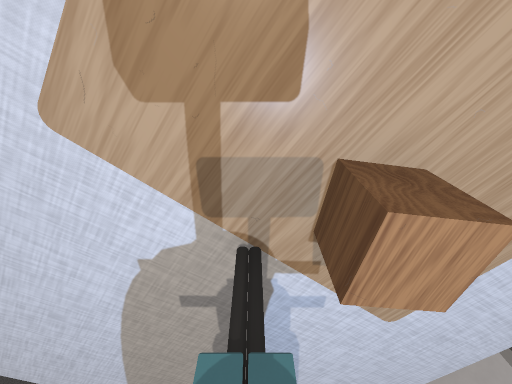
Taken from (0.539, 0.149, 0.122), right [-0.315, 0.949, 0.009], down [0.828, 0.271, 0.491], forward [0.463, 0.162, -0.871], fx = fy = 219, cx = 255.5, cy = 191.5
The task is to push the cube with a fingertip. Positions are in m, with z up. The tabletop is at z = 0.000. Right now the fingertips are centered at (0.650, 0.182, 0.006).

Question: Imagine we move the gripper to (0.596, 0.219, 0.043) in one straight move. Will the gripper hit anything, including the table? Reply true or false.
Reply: true
